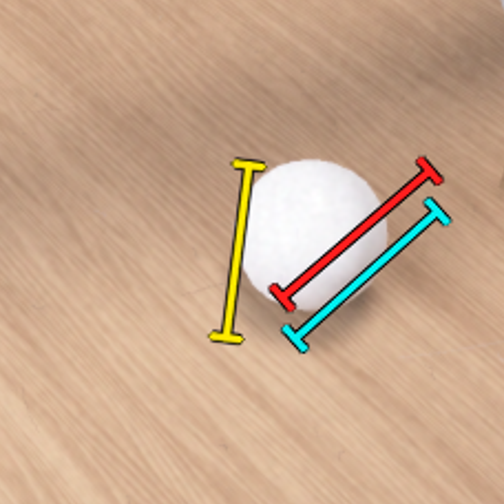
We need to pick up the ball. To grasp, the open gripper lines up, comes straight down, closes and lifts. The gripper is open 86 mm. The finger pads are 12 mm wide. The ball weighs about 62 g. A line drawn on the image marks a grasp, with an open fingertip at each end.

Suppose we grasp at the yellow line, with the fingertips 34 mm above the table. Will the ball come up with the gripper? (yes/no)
no
